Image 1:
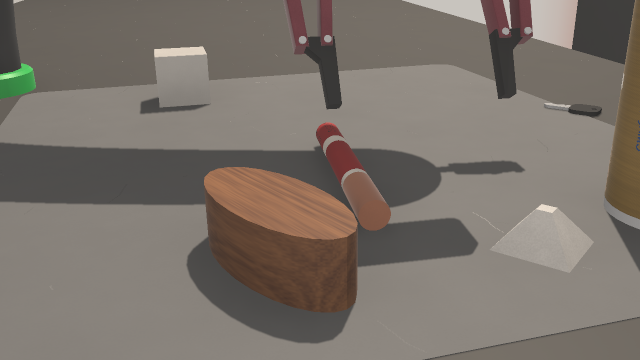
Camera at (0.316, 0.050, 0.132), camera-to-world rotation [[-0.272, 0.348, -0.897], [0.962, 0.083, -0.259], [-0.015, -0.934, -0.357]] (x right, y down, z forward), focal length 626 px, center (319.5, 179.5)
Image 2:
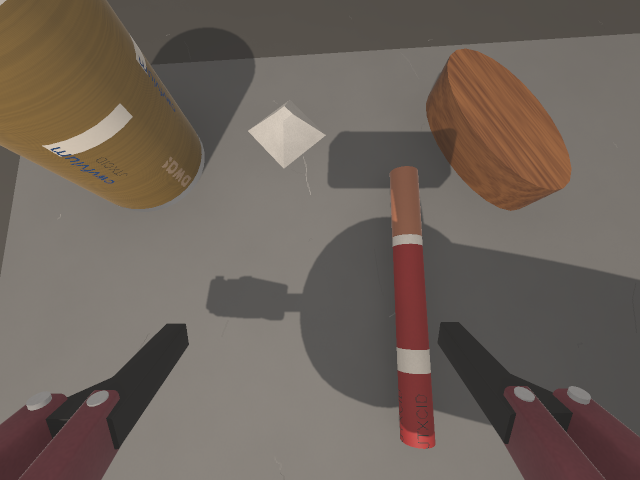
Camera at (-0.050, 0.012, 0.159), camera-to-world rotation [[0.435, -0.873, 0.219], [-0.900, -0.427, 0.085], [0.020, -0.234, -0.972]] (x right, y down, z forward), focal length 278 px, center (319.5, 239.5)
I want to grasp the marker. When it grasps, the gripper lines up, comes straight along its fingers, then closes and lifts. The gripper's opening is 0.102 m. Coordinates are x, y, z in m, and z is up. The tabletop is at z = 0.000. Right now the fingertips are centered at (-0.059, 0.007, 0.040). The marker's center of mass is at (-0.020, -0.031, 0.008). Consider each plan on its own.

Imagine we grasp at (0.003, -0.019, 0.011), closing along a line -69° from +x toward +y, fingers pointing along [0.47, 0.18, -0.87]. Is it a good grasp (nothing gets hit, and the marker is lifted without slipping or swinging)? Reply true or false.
true

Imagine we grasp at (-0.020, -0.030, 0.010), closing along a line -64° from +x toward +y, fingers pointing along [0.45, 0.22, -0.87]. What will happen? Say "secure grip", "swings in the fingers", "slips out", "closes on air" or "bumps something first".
secure grip

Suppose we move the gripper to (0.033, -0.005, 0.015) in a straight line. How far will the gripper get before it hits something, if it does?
About 0.087 m

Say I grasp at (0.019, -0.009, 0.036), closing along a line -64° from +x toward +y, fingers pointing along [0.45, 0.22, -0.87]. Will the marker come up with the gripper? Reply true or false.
false

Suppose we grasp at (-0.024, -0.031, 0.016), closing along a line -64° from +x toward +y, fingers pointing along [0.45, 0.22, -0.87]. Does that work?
No.

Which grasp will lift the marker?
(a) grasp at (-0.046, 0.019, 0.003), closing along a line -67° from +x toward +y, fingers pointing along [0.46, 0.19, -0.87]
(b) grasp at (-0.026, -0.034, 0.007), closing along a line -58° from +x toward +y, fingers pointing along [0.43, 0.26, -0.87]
(b)
